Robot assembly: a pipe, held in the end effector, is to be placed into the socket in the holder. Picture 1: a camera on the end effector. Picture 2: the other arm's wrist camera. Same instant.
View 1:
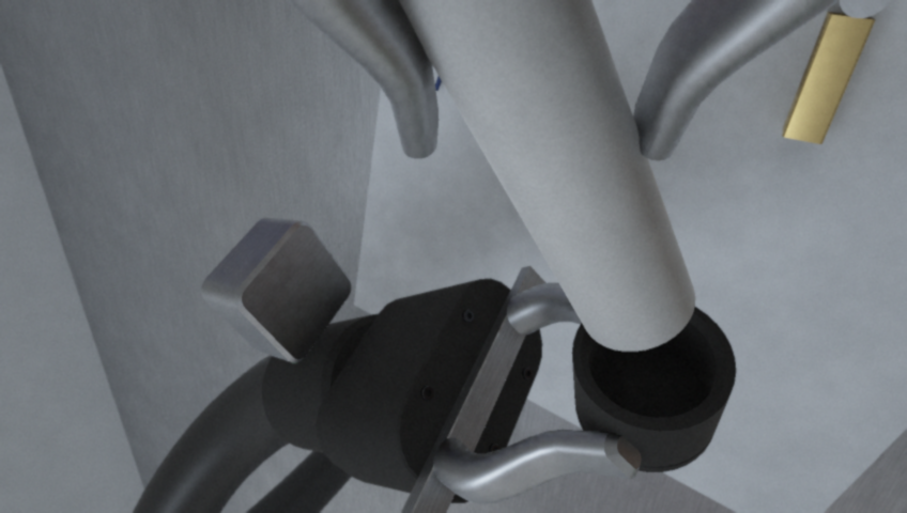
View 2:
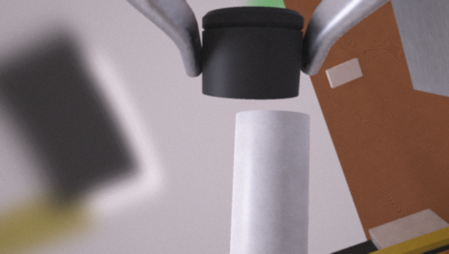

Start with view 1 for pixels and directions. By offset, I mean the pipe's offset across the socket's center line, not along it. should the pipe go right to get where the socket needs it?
yes
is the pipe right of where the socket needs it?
no
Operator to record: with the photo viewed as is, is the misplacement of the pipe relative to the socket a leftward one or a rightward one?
Leftward
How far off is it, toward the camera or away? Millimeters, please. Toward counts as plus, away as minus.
-9.9 mm
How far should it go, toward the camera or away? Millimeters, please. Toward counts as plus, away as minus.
+9.9 mm
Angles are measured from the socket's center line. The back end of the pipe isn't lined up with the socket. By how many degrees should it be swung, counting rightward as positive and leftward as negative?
+19°
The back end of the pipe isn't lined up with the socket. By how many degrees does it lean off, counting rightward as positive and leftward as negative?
-19°
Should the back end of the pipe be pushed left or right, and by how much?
Right, 19°
